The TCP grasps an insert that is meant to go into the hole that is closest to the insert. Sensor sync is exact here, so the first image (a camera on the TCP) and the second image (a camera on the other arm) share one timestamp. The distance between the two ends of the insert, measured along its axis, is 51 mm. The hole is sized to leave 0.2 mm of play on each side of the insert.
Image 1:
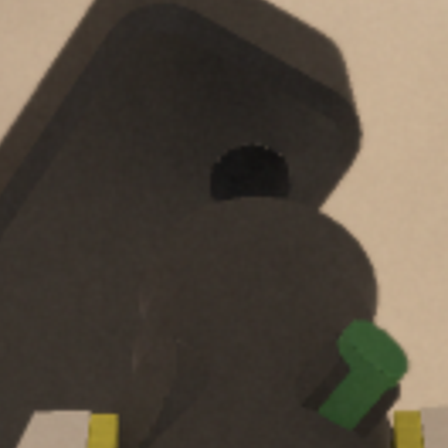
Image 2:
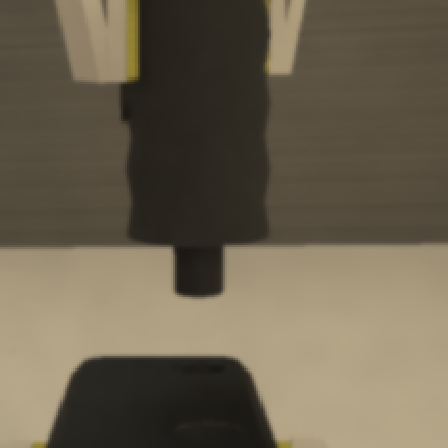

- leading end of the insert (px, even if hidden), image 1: (257, 240)
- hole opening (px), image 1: (250, 182)
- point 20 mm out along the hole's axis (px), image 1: (264, 291)
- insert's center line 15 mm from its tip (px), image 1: (258, 341)
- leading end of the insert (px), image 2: (198, 292)
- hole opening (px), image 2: (199, 368)
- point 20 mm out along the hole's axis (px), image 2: (198, 231)
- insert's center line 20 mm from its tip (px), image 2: (197, 155)
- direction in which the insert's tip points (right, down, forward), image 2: [0.01, 0.98, 0.18]
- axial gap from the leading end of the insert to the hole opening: 11 mm
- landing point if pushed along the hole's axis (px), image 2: (199, 368)
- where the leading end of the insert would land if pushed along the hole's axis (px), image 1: (250, 182)
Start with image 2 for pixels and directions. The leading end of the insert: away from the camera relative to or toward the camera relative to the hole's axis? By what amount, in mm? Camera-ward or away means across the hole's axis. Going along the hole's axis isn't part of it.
0 mm
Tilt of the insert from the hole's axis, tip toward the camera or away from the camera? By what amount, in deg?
away, 5.6°
